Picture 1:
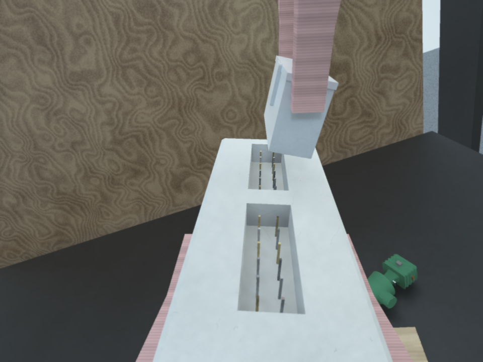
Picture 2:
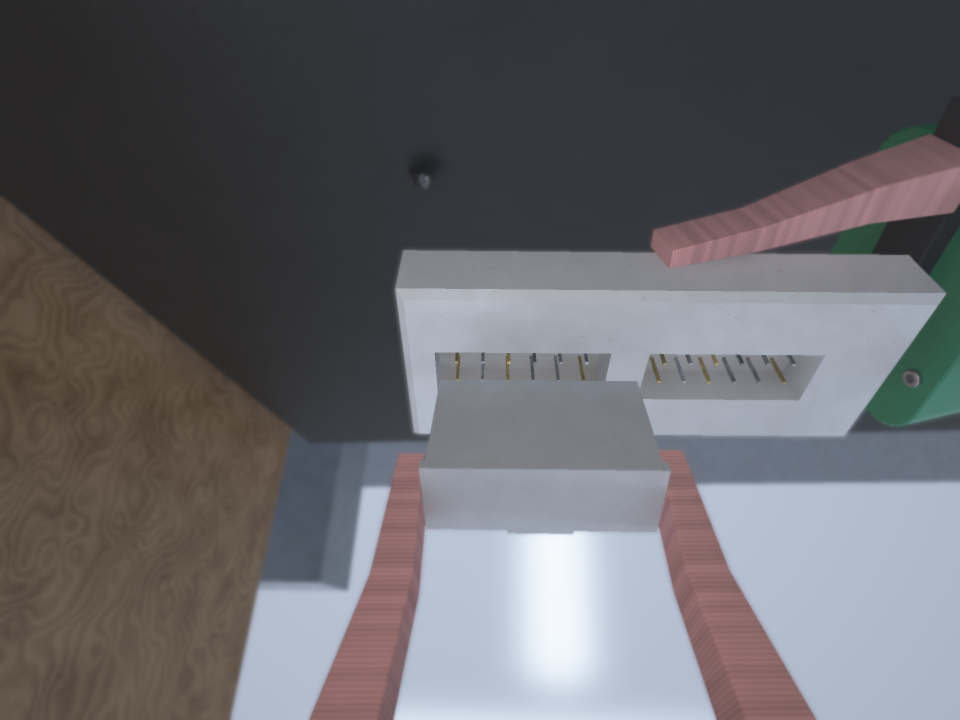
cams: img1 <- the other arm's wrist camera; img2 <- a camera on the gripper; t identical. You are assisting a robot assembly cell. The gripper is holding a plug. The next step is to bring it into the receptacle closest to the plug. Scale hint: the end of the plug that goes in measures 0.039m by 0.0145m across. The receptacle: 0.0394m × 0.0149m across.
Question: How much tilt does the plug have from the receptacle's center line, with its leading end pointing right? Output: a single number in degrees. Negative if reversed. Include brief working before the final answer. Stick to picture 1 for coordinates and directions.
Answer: Leading end at (283, 134)
10 mm back along its center line: (290, 109)
If it were straight, that would be at (286, 108)
The difference has a component of 4.6 px right
At about 2.72 px/mm, that's 4.6 / 2.72 = 1.7 mm
Its tail end leans asin(1.7 / 10) = 10° that way, so its leading end points left
Final answer: -10

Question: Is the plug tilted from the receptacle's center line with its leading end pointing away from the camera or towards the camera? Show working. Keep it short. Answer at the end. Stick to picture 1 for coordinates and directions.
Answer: Leading end at (283, 134)
10 mm back along its center line: (290, 109)
If it were straight, that would be at (286, 108)
The difference has a component of 0.4 px away from the camera
At about 0.84 px/mm, that's 0.4 / 0.84 = 0.5 mm
Its tail end leans asin(0.5 / 10) = 3° that way, so its leading end points towards the camera
Final answer: Towards

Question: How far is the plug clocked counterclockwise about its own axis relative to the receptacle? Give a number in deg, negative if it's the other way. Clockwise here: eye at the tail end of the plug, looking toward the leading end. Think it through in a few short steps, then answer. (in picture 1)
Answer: Across its leading end, its midline runs from (265, 130) to (301, 137)
Matched to the receptacle, that would run from (265, 130) to (302, 137)
So it's rolled about 2° counterclockwise
Final answer: +2

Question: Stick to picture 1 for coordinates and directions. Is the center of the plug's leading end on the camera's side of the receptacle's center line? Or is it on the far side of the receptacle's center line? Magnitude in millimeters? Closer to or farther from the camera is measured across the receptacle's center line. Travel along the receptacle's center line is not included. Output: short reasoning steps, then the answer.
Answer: Picture 1: leading end at (283, 134), receptacle at (267, 163)
Picture 2: leading end at (536, 408), receptacle at (521, 376)
Let g be the gap along the axis, d the offset away from picture 1's camera, and s the offset to the right in picture 1
s ≈ 5.7 mm
In picture 1 it looks 11.9 mm out along the axis: 0.88 g + 0.48 d - 0.01 s = 11.9
In picture 2 it looks 2.8 mm across the axis (right is positive): -0.99 d + 0.16 s = 2.8
Solving: g = 14.6 mm, d = -1.9 mm
Final answer: Camera's side, 1.9 mm

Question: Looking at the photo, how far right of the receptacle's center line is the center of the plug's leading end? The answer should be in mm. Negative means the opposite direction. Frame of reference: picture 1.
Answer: +5.7
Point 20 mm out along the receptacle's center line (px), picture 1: (270, 118)
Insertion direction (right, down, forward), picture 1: [-0.01, 0.85, 0.53]
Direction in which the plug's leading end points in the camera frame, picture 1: [-0.18, 0.85, 0.50]
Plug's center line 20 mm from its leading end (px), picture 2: (540, 479)
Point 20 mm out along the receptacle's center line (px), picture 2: (525, 445)
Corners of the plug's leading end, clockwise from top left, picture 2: (440, 379), (636, 380), (628, 435), (444, 434)
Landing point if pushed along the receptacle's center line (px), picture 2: (532, 359)
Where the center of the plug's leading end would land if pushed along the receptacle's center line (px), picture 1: (281, 166)
